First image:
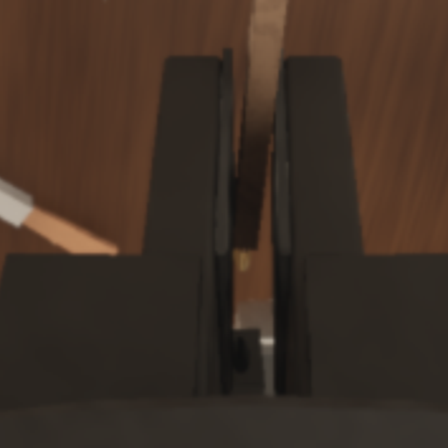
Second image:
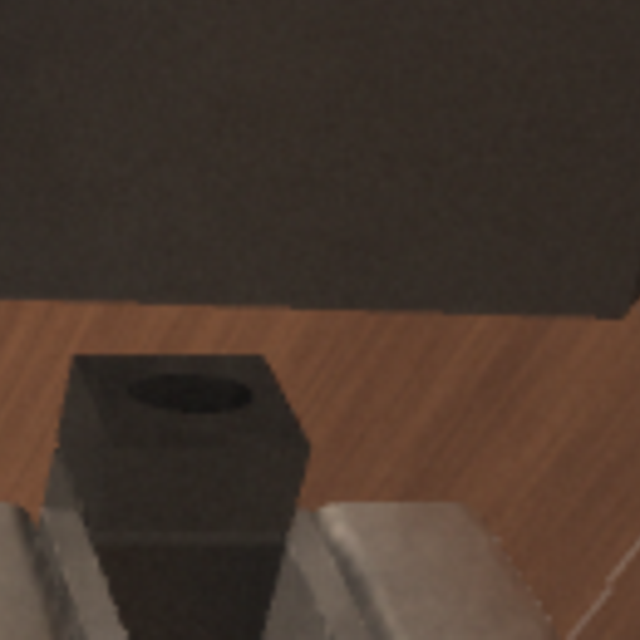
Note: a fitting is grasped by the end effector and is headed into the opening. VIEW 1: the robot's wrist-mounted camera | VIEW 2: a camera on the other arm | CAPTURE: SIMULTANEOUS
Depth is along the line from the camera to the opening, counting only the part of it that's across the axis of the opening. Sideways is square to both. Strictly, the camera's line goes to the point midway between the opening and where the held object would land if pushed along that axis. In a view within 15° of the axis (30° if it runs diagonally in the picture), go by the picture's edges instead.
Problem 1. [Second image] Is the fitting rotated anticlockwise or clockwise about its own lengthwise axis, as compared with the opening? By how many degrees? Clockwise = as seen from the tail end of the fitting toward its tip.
Clockwise, 4°
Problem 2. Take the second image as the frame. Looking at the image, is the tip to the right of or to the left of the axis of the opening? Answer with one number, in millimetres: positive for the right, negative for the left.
+5.8
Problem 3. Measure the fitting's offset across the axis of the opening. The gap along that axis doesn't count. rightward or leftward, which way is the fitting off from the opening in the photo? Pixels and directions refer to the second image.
rightward
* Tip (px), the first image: [242, 256]
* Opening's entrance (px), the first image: [240, 355]
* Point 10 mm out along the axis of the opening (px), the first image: [241, 305]
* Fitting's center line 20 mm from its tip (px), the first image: [255, 127]
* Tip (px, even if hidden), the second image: [379, 209]
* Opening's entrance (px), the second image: [191, 393]
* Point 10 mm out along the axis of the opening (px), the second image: [228, 232]
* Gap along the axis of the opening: 11.8 mm
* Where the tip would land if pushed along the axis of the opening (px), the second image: [329, 400]
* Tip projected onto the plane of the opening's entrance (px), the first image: [240, 316]
